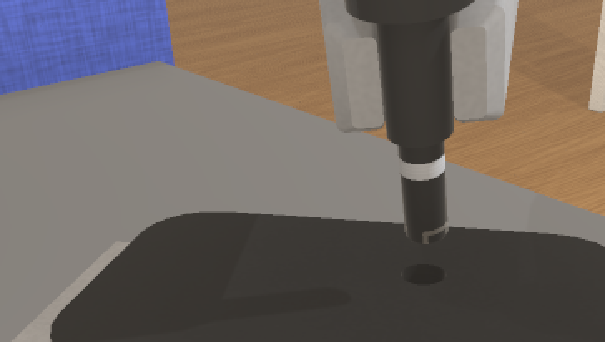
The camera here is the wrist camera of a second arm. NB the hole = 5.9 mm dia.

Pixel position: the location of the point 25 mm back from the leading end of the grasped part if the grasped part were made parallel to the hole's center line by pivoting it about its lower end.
(433, 11)
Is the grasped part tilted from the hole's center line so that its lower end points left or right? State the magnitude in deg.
right, 4.5 degrees
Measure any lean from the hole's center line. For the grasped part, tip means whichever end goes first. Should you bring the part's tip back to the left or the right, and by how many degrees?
The left, 4.5°
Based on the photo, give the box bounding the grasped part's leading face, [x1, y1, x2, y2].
[405, 220, 448, 244]
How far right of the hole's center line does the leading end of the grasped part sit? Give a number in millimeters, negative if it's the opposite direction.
0.2
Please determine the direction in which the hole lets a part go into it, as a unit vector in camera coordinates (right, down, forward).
[0.03, 0.82, 0.57]
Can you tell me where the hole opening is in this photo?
(423, 274)
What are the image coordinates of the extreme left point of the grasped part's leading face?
(405, 233)
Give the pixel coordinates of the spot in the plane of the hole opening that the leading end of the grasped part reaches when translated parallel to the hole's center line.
(424, 289)
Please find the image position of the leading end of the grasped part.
(426, 232)
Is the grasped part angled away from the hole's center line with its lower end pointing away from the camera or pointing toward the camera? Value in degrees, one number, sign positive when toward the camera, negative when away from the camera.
-10.2
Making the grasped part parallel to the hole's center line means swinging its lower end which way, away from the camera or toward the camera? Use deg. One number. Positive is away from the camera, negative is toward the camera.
-10.2
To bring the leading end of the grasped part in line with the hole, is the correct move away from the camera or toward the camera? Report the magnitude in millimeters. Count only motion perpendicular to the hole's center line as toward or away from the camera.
away, 4.4 mm
